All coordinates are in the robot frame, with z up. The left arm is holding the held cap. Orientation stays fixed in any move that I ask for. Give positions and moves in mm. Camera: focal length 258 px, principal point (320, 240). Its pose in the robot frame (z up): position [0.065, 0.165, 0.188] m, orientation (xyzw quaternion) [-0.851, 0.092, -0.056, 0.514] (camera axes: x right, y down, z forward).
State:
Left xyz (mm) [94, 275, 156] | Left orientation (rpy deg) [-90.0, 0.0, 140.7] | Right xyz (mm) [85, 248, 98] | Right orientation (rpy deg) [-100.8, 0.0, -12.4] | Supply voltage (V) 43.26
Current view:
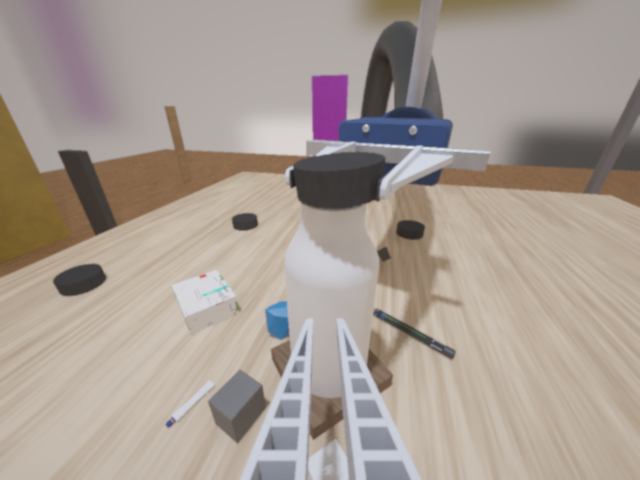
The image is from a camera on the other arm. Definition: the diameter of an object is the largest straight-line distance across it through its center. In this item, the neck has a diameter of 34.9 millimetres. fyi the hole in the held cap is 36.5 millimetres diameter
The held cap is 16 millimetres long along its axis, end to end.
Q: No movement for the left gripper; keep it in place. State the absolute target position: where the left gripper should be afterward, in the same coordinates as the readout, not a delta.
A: [94, 275, 156]
